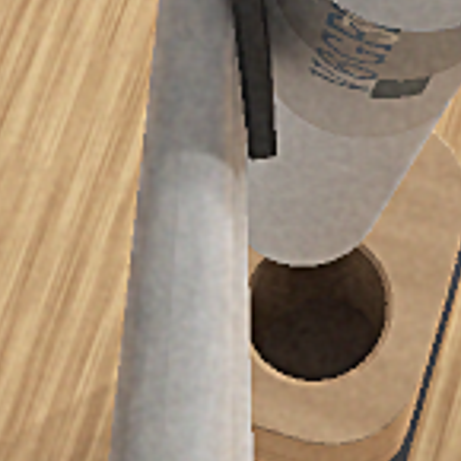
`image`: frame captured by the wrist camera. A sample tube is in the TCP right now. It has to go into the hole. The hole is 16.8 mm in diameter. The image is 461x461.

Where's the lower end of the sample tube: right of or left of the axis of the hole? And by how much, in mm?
0 mm
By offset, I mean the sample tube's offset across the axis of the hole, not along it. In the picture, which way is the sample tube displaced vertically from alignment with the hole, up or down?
Up
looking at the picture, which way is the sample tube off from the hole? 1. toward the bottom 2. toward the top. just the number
2
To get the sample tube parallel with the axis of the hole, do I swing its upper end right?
no
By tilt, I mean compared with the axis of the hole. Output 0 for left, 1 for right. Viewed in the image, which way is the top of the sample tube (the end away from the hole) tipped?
1
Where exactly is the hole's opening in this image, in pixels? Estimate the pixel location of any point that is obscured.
[314, 306]
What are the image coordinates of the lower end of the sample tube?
[302, 184]
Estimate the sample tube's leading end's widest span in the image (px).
148
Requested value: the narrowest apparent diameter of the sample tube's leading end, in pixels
146
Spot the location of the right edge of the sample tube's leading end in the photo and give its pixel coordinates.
[376, 186]
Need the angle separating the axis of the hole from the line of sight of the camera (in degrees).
8
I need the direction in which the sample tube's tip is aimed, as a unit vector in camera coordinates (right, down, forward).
[-0.16, 0.36, 0.92]
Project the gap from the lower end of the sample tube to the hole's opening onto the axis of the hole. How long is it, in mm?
Hard to tell when looking along the axis: probably 25 to 51 mm. A look from the side would settle it.
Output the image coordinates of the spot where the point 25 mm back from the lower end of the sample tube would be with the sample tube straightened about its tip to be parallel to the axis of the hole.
[295, 127]
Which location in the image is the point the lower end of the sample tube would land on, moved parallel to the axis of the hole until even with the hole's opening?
[312, 259]
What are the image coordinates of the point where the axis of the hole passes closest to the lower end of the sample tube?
[305, 240]
